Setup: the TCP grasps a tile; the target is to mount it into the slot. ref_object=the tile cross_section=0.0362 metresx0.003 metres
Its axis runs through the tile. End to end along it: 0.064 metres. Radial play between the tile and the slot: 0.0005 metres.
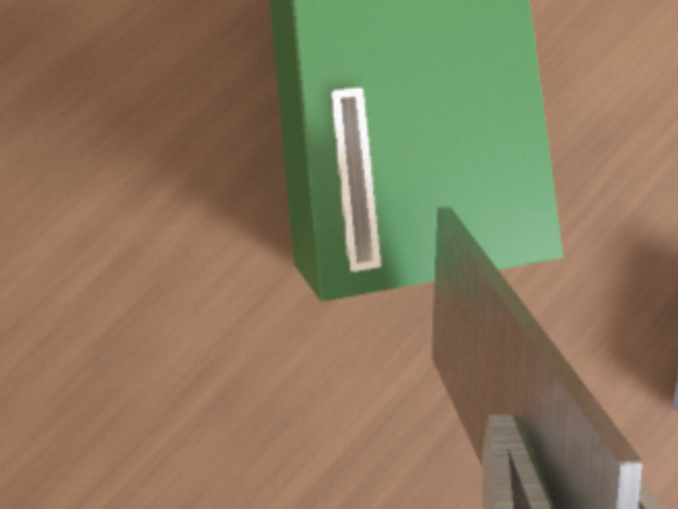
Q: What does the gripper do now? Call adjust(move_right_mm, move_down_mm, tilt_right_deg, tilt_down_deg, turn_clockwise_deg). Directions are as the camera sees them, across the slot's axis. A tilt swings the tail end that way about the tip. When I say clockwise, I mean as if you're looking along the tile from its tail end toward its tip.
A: adjust(-17.2, -22.3, 5, -15, -3)
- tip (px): (440, 283)
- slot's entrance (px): (356, 178)
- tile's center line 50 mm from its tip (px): (559, 488)
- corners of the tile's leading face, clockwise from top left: (436, 207), (450, 206), (444, 356), (431, 357)
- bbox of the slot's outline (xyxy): [339, 95, 373, 263]
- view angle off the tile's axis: 38°
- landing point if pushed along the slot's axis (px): (429, 275)
